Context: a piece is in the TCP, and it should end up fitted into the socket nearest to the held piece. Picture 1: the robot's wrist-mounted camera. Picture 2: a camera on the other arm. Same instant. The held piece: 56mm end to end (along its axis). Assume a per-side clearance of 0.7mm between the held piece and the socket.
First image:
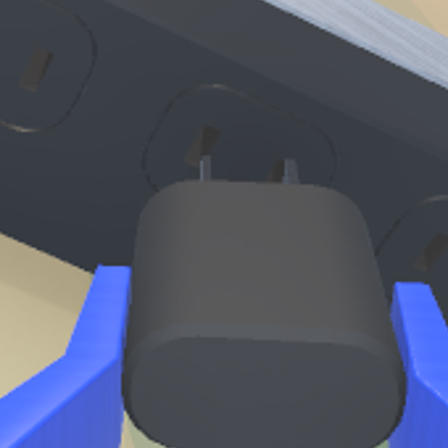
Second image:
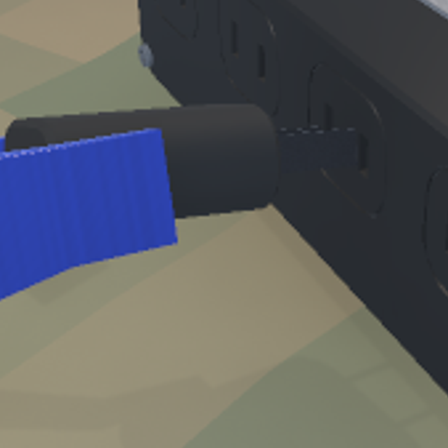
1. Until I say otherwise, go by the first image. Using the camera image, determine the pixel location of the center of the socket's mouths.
[238, 163]
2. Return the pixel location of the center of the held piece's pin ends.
[246, 175]
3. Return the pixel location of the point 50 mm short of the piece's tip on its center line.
[261, 367]
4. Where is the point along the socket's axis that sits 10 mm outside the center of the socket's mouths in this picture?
[236, 201]
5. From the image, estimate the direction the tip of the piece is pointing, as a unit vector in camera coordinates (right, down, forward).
[0.04, -0.34, 0.94]
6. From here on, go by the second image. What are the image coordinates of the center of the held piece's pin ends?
[338, 145]
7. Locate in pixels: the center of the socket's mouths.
[345, 139]
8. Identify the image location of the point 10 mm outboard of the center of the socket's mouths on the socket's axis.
[295, 152]
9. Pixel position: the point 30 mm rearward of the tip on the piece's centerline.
[180, 160]
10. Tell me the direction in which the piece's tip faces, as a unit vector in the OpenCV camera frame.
[0.89, -0.14, 0.43]
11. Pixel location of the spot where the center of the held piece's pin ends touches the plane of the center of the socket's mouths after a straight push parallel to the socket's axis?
[349, 142]
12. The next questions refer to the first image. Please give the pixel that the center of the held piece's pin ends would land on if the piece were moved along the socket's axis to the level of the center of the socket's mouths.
[247, 166]
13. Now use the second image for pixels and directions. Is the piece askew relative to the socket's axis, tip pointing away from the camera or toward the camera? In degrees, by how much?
away, 4°
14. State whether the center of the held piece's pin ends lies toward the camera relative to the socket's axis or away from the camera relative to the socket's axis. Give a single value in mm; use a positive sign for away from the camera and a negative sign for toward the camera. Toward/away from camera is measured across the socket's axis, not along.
-1.2
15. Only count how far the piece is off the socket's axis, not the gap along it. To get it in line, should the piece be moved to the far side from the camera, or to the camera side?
To the far side from the camera, 1.2 mm.
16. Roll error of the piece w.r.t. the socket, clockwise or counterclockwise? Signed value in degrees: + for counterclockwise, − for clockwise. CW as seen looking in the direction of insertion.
+24
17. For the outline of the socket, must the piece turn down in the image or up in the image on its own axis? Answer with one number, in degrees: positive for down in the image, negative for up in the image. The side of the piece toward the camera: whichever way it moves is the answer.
+24
